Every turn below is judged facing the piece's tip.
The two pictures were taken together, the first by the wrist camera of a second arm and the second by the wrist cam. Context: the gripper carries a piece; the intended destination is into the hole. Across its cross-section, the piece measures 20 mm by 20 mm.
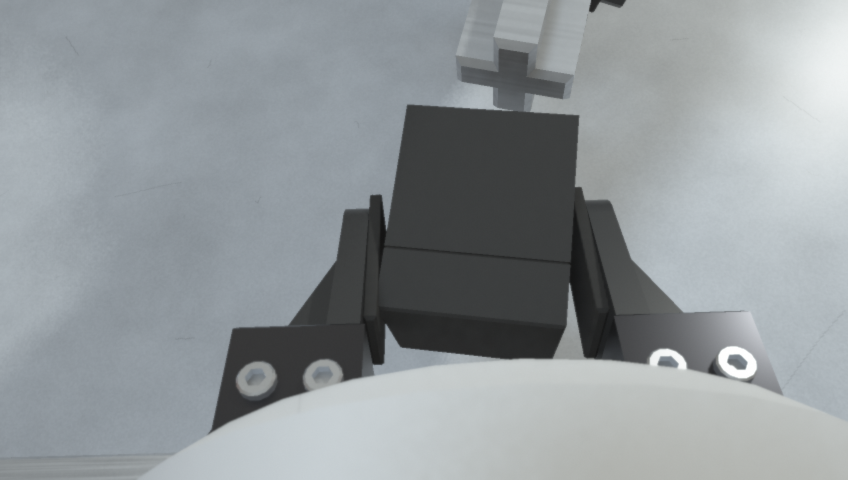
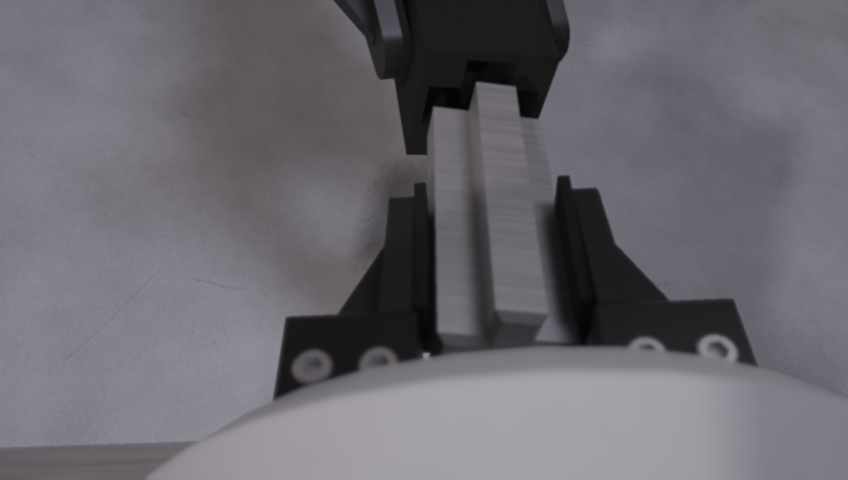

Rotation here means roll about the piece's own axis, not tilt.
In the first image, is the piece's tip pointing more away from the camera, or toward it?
Toward
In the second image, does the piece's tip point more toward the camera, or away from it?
Away
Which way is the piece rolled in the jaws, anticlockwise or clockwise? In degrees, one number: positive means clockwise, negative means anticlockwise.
-13
